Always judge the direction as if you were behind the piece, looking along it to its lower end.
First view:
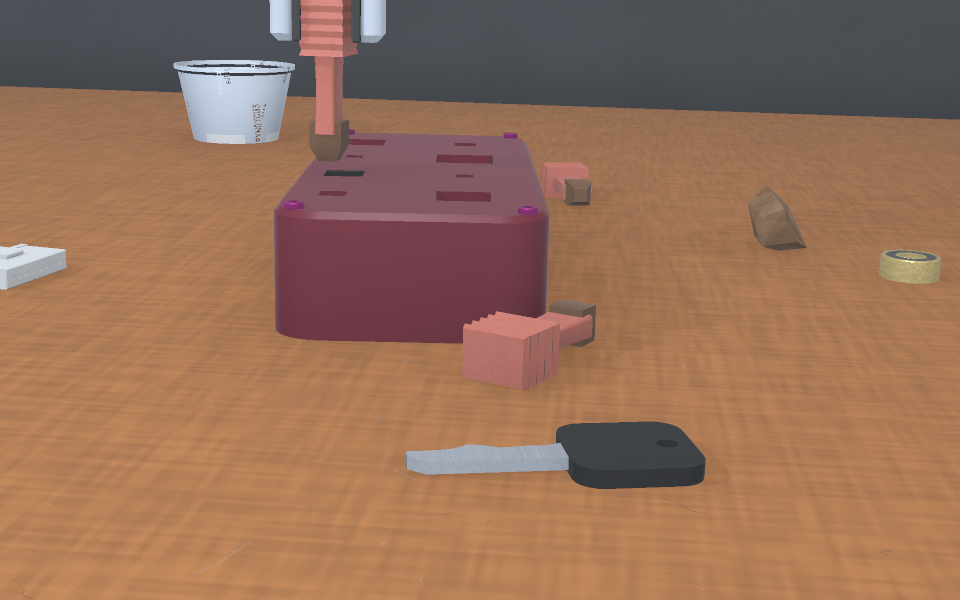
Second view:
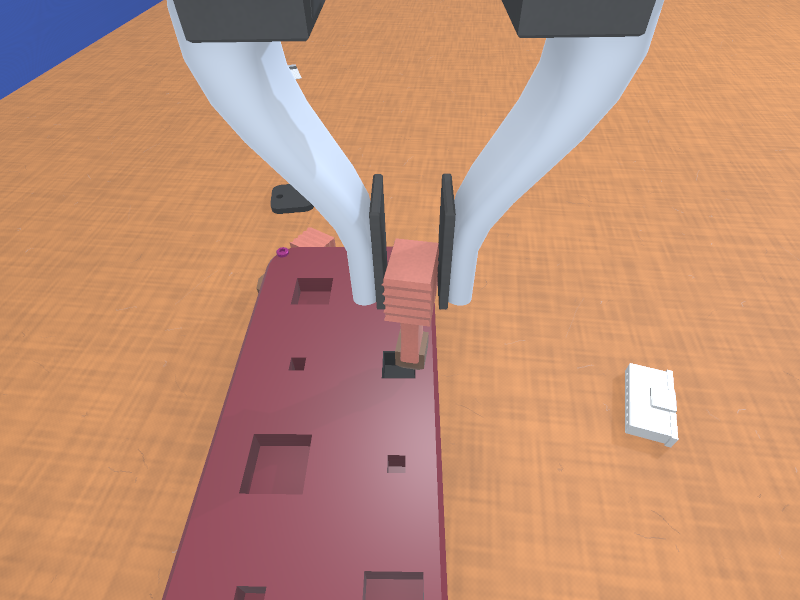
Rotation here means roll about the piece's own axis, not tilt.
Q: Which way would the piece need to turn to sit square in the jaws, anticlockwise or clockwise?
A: anticlockwise
